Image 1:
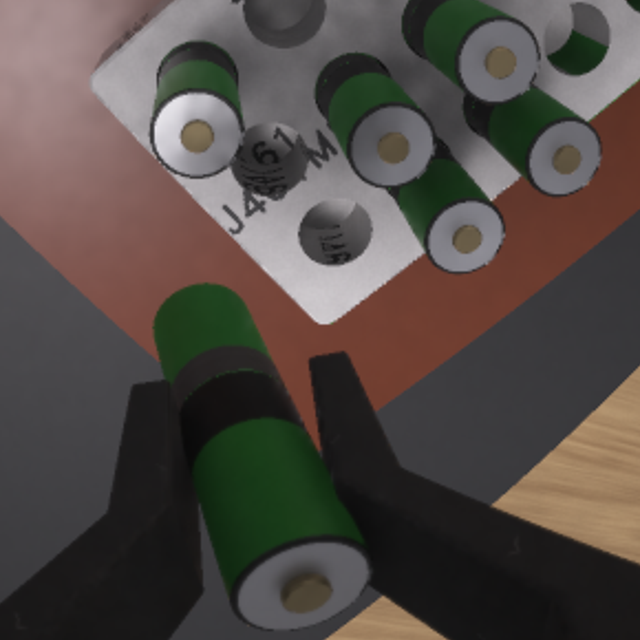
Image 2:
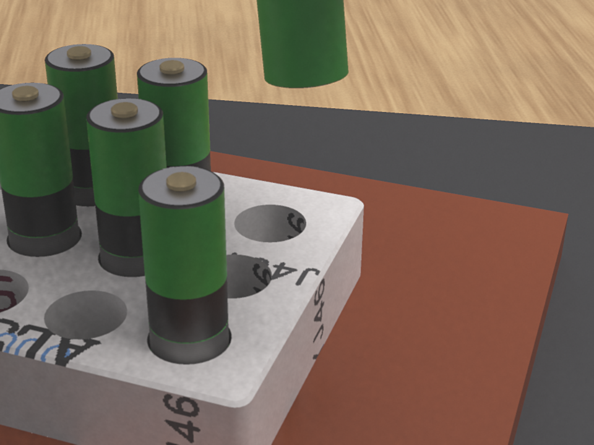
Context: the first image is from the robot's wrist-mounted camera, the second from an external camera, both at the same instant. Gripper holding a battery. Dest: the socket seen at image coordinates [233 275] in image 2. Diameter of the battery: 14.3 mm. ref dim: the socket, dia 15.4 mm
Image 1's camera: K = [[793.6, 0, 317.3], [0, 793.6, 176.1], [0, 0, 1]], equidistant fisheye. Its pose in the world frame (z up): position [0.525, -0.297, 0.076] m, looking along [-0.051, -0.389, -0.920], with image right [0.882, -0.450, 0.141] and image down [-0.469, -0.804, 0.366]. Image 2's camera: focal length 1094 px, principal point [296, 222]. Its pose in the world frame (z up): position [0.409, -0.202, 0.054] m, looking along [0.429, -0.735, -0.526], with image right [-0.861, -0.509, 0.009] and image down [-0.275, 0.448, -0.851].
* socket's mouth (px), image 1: [269, 160]
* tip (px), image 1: [201, 325]
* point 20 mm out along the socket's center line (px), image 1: [279, 200]
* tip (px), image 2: [306, 77]
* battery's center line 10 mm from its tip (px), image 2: [301, 18]
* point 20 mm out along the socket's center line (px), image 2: [230, 188]
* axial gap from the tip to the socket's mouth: 46.3 mm
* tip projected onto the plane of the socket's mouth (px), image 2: [303, 299]
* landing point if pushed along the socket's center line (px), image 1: [199, 199]

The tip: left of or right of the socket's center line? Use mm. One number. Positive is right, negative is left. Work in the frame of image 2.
13.6

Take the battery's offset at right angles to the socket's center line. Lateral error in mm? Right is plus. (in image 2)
13.6 mm

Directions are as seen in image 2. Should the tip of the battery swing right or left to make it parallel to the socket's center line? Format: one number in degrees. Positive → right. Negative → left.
-5

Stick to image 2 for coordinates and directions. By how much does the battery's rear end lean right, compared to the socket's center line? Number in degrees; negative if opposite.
-5

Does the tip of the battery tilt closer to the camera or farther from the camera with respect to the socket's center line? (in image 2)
closer

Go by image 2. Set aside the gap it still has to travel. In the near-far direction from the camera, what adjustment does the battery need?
Move it farther from the camera.

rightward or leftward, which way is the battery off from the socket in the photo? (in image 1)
leftward

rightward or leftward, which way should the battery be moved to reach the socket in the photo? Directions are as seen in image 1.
rightward

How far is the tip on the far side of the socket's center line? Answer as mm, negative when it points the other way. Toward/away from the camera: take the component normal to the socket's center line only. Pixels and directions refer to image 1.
6.4

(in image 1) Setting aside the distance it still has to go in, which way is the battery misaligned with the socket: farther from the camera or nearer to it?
Farther
